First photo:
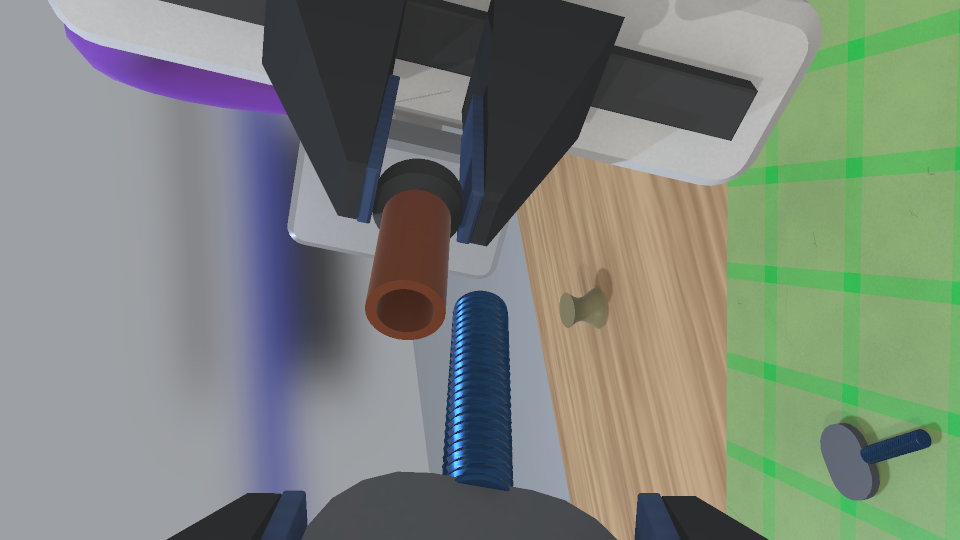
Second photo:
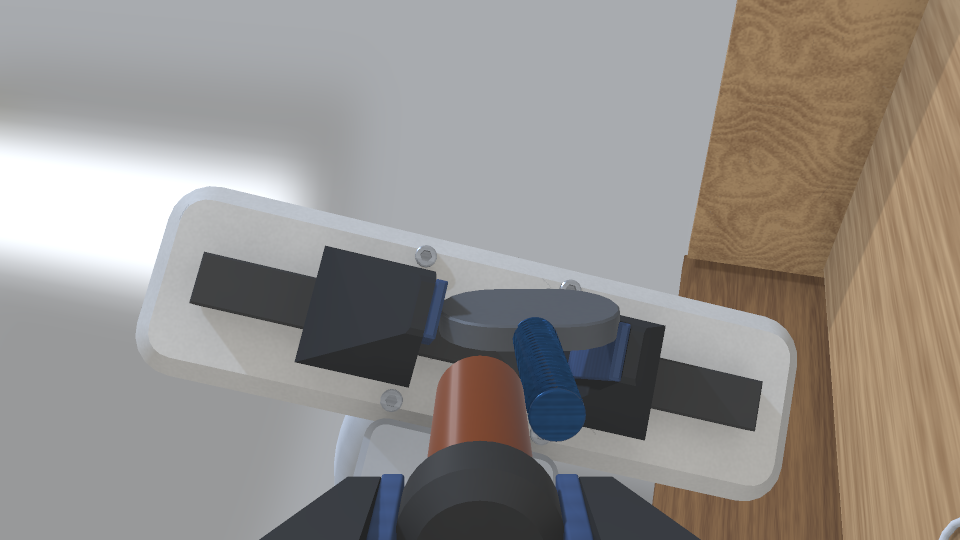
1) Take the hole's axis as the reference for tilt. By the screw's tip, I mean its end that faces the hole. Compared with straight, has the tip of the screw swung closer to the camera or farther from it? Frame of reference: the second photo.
closer

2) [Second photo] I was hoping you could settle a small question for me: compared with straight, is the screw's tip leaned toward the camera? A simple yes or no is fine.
Yes

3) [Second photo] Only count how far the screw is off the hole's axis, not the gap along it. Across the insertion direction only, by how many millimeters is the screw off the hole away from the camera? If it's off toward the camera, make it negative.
+3.2 mm

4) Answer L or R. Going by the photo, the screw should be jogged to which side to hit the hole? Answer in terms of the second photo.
L
